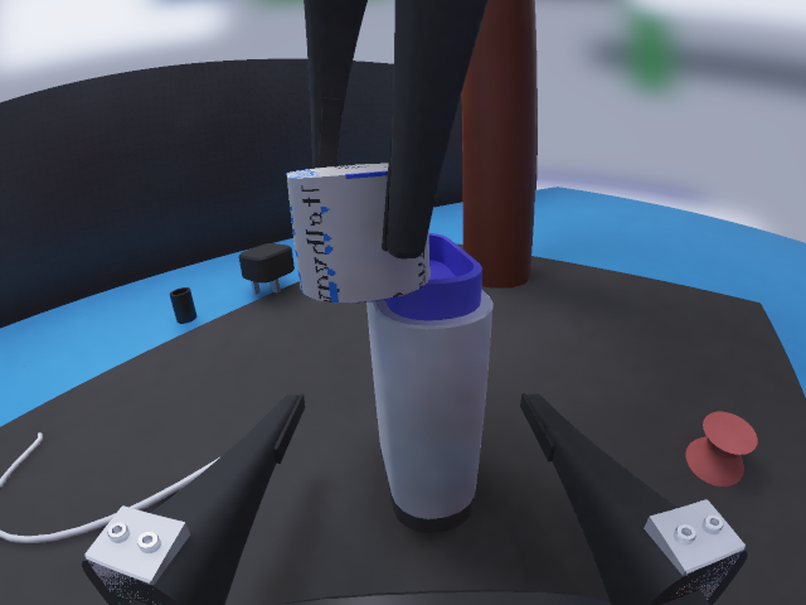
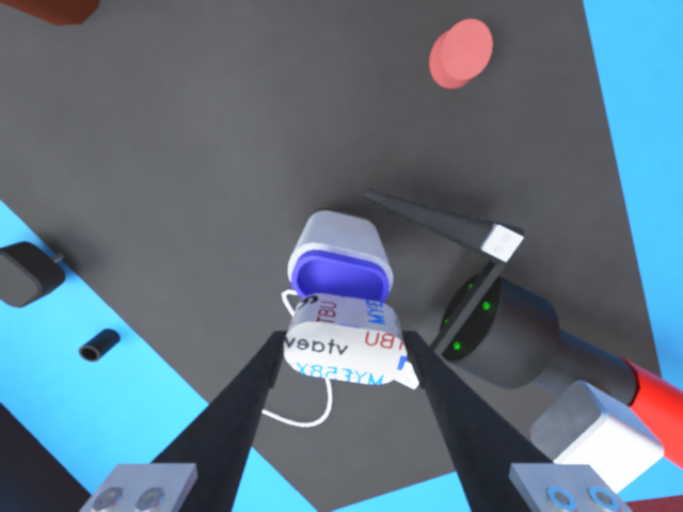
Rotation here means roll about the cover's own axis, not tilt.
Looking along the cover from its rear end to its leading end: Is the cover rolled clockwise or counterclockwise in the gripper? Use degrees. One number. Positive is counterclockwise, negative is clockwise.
-8
